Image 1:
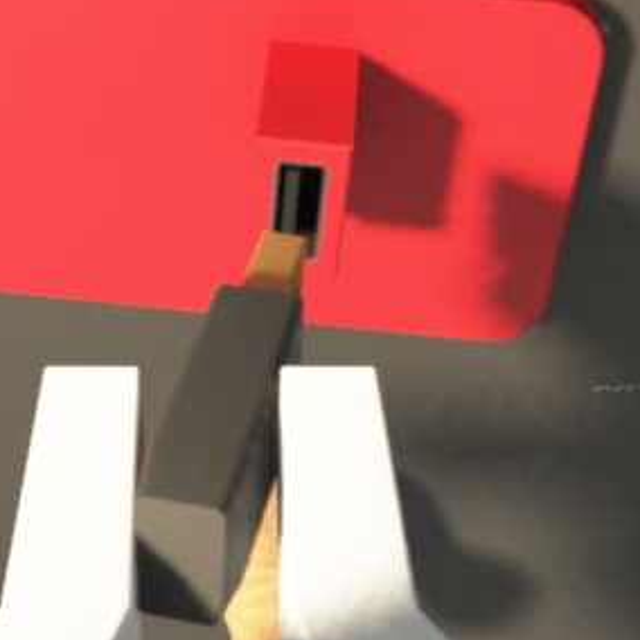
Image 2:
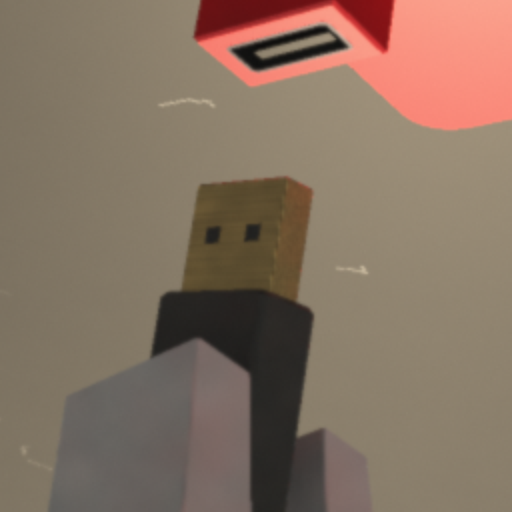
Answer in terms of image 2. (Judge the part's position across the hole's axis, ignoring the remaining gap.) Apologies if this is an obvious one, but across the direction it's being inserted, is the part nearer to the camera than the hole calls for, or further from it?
further

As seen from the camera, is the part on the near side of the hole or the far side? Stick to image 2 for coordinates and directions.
far

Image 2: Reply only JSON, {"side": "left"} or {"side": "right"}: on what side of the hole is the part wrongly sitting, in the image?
{"side": "left"}

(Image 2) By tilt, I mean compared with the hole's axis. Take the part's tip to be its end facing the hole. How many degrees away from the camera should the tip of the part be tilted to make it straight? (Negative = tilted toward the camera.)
10°

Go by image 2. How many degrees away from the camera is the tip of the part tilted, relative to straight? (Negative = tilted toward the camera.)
-10°
